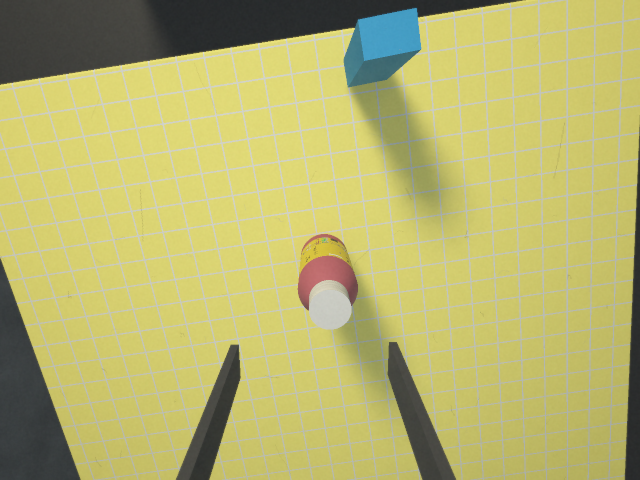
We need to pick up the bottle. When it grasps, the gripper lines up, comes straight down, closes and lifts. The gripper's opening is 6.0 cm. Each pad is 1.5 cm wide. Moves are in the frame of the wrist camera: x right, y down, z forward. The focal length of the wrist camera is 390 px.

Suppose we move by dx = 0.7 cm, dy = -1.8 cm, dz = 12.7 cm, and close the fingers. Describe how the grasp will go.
It's held firmly, and lifts cleanly.
